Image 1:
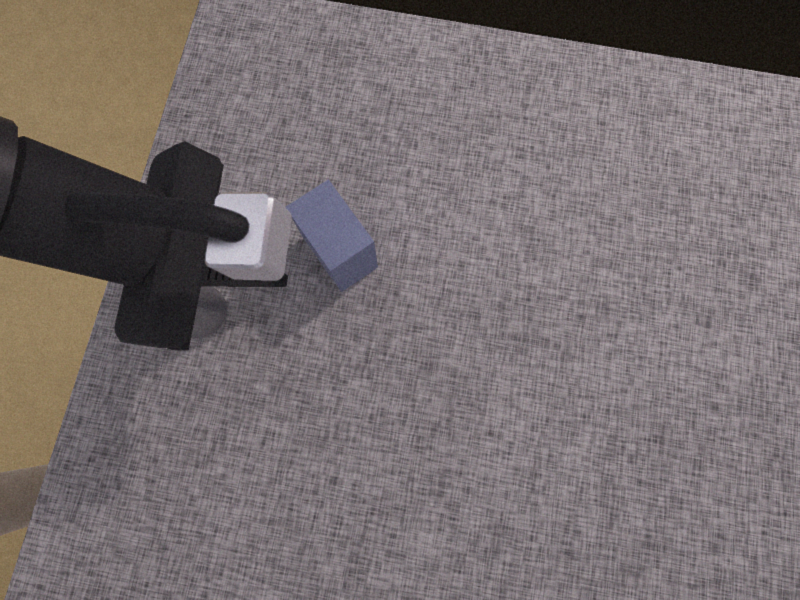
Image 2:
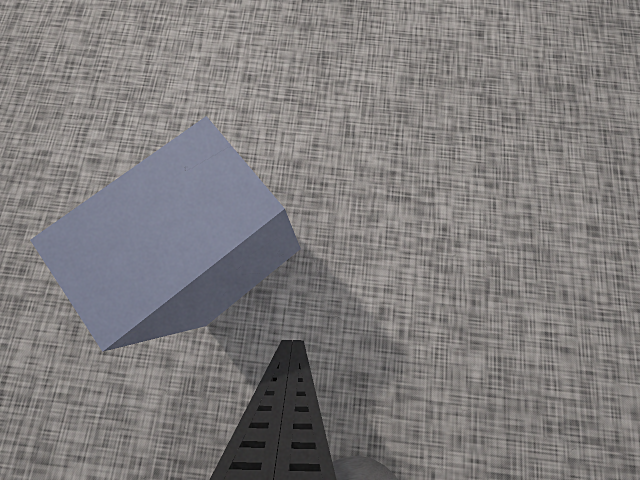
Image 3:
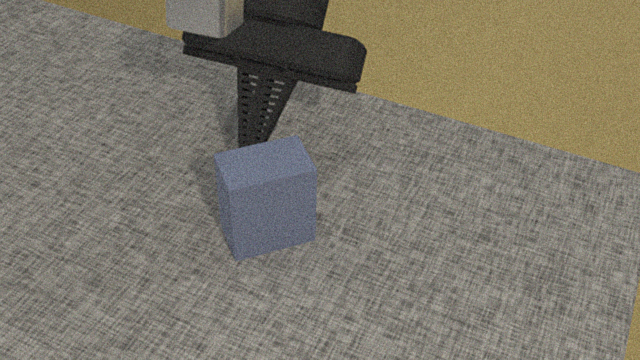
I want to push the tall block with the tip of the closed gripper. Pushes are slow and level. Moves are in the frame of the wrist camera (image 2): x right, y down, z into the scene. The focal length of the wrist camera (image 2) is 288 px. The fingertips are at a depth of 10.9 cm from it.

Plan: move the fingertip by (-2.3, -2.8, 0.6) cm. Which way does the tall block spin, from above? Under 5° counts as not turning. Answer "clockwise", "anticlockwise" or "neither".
neither

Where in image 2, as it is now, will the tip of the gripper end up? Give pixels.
(236, 269)

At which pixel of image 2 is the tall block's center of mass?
(206, 245)

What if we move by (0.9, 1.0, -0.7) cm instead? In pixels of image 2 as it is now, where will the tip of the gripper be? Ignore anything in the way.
(316, 382)

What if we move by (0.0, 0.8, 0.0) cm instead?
(292, 367)
